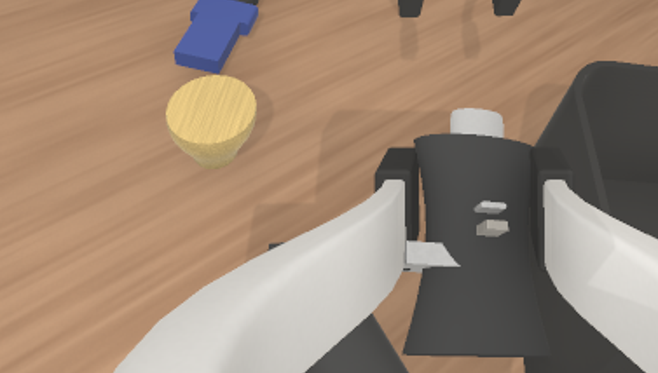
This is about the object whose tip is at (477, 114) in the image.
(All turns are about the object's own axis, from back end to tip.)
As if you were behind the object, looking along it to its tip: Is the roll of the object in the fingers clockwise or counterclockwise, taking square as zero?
clockwise
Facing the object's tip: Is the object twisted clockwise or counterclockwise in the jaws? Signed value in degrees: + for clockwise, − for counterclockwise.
-19
